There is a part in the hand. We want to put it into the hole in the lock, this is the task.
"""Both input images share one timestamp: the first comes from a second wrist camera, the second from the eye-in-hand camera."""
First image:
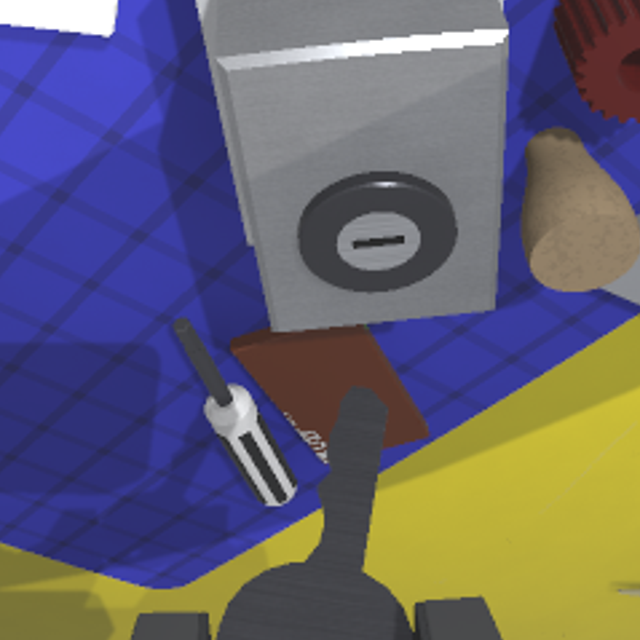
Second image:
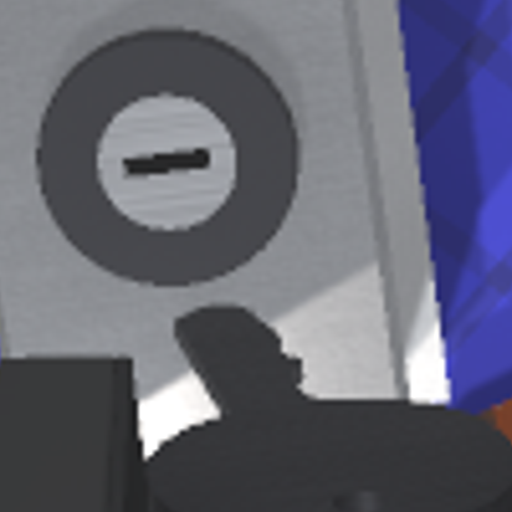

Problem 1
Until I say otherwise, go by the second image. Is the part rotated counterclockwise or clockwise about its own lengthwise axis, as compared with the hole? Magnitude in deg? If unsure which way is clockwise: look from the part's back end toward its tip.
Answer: 5° clockwise
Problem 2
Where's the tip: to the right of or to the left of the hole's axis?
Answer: right
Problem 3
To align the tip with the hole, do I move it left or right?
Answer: left
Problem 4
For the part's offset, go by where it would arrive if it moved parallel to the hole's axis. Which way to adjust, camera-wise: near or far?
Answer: Near.
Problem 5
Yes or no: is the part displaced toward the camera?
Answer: No
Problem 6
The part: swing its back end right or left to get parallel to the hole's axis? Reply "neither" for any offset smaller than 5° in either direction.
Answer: left
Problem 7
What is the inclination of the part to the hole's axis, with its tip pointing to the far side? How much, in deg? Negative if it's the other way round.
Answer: 4
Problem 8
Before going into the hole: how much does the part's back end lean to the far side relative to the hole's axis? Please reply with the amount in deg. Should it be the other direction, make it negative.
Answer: -4
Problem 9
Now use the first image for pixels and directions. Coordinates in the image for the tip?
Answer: [361, 390]
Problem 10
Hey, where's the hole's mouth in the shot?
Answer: [378, 242]
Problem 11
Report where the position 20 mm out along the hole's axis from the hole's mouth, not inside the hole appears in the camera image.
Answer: [390, 330]
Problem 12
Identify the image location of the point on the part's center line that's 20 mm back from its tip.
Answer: [340, 508]
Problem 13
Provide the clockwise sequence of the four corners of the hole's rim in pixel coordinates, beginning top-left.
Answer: [352, 240], [404, 235], [404, 243], [352, 248]
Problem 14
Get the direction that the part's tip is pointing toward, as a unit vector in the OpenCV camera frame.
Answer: [0.16, -0.79, 0.59]
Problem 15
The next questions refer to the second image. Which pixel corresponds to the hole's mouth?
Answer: [167, 163]
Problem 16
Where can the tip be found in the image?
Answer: [217, 314]
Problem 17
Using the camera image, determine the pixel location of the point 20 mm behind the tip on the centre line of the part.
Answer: [265, 383]
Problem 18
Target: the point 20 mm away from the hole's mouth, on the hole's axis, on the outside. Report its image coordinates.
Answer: [155, 214]
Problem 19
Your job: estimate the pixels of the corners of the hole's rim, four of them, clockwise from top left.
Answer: [122, 158], [208, 147], [211, 167], [126, 178]
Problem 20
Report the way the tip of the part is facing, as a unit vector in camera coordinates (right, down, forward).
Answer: [-0.26, -0.02, 0.97]
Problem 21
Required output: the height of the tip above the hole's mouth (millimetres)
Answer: 35.3
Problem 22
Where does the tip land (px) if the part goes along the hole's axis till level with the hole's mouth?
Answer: [227, 208]
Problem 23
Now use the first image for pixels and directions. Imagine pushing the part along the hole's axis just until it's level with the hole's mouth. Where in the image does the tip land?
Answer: [344, 222]
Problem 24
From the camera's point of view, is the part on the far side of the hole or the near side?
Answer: The near side
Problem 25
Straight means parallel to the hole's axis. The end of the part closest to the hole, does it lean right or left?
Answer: It leans right.
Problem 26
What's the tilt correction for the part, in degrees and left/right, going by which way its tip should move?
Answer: 13° left
